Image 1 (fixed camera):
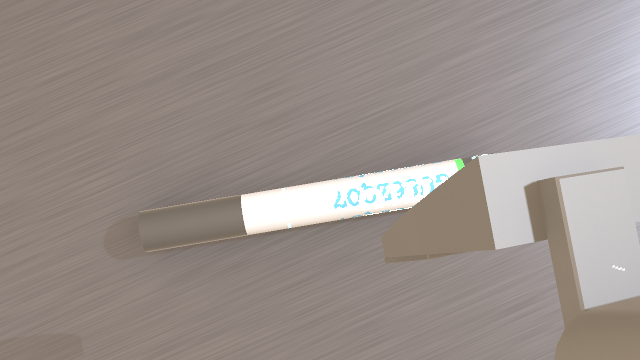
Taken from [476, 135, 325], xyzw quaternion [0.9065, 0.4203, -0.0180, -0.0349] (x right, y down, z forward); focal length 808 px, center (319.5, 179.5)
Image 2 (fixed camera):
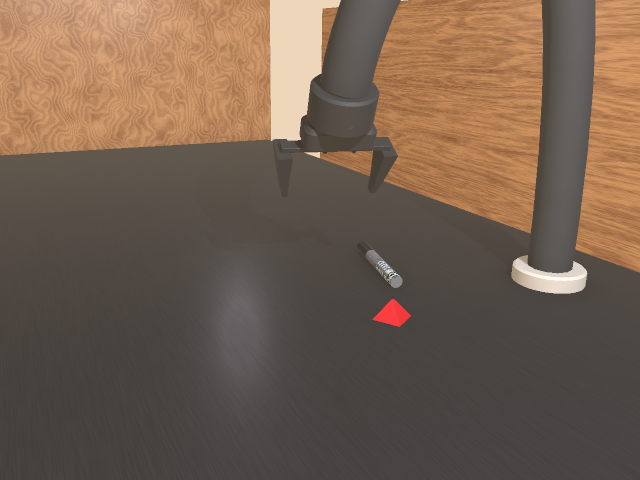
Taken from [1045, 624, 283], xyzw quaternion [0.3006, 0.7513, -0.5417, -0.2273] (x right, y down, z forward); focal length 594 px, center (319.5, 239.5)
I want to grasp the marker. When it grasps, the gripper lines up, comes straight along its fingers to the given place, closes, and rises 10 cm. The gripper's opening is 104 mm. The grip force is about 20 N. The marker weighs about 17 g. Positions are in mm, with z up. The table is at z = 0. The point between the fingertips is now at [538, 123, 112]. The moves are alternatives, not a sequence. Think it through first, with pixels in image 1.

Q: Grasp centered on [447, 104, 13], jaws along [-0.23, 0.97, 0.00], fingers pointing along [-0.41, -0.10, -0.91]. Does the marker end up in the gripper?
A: Open fingertips: [128, 346] and [291, 129]
Their height above the table: 13 mm
Way in: clear.
The fingers overlap it by 6 mm from their tips.
They meet a corner or a slope.
That's too steep for friction to hold.
Answer: No.

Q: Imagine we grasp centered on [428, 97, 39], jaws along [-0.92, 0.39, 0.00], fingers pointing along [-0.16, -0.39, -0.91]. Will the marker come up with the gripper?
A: Open fingertips: [110, 72] and [194, 351]
Their height above the table: 39 mm
Way in: clear.
Between the pads: nothing. They close 22 mm short of it.
Answer: No
